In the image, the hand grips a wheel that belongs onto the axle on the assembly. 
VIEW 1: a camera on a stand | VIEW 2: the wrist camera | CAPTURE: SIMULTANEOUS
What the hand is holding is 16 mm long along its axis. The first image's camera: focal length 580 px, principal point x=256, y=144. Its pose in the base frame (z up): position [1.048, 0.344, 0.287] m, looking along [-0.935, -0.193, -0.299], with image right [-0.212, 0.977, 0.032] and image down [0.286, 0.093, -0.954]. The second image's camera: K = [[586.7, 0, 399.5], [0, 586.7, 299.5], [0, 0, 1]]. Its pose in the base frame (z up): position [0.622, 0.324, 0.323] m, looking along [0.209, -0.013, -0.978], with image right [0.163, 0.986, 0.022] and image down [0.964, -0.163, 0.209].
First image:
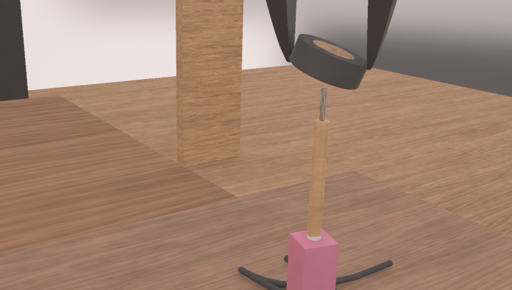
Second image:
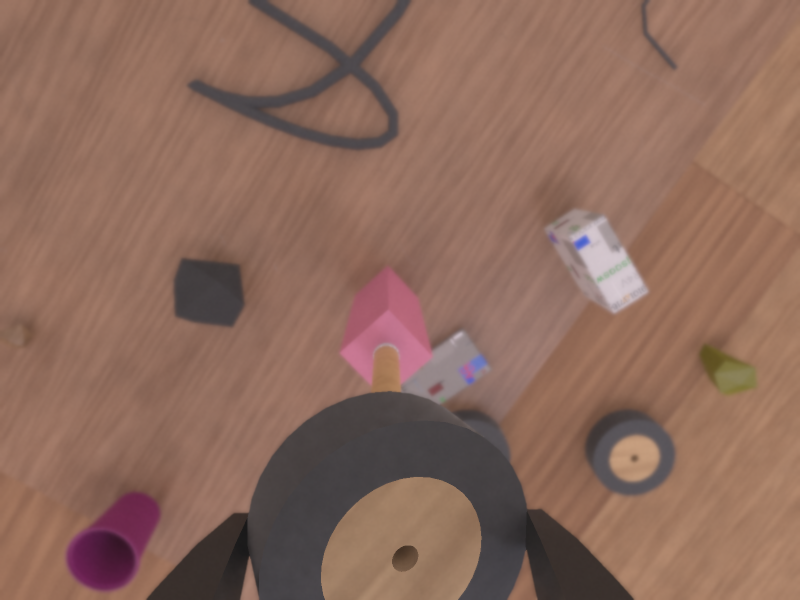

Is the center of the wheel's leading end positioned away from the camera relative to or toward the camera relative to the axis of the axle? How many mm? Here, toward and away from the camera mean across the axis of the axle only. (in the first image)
away, 5 mm

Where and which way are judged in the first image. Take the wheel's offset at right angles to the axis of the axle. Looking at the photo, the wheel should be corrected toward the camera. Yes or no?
Yes

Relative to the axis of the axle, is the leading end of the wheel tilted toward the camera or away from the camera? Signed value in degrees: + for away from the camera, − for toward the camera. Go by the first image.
3

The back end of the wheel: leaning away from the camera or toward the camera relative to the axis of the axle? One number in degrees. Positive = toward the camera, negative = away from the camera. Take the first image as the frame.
3

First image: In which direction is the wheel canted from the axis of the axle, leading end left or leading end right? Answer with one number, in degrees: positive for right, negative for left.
-20

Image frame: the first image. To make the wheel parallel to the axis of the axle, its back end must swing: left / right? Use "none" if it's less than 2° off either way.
left

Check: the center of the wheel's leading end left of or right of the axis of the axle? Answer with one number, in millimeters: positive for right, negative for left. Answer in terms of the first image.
-1

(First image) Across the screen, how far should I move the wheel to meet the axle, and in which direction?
1 mm to the right
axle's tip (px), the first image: x=324, y=87
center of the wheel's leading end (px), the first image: x=323, y=73
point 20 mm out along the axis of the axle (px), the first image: x=326, y=55
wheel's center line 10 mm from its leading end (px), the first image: x=329, y=58
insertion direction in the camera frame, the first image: [-0.03, 0.95, 0.30]
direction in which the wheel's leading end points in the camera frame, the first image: [-0.36, 0.86, 0.36]
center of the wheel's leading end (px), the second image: x=373, y=510
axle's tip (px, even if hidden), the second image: x=385, y=508
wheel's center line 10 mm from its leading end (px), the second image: x=391, y=538
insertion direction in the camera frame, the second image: [-0.02, -0.21, 0.98]
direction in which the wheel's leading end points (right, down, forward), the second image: [-0.36, -0.16, 0.92]
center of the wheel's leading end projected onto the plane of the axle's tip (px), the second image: x=374, y=488
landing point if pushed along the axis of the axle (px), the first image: x=322, y=85

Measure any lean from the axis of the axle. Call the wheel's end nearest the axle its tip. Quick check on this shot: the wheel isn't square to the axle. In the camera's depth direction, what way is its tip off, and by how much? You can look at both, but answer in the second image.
Away from the camera, 3°

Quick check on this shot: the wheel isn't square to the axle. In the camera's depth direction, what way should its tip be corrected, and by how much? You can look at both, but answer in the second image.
Toward the camera, 3°
